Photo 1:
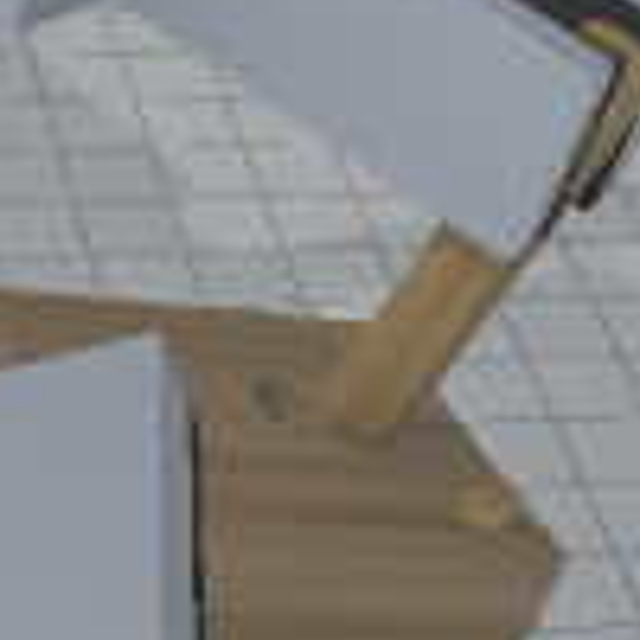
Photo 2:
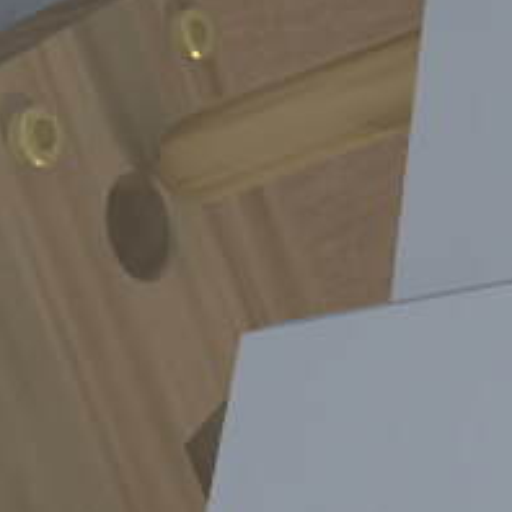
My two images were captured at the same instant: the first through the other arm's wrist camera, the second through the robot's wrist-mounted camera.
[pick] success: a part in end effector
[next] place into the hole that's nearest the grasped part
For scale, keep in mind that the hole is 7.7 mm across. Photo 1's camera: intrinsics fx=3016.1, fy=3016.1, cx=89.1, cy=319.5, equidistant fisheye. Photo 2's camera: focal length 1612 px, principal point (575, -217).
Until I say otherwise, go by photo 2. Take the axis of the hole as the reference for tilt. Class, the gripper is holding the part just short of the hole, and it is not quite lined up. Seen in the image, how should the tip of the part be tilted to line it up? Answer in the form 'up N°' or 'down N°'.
up 6°

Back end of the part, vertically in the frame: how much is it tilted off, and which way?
6°, up

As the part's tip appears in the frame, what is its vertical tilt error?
Tip tilted down

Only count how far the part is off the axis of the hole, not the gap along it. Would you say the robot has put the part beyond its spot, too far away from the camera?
Yes

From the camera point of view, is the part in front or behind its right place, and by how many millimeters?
Behind, 3.1 mm

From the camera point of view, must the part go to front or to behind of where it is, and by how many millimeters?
To front, 3.1 mm

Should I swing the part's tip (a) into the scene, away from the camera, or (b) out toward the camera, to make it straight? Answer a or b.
a

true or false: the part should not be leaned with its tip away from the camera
false

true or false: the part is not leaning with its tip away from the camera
true

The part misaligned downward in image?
No
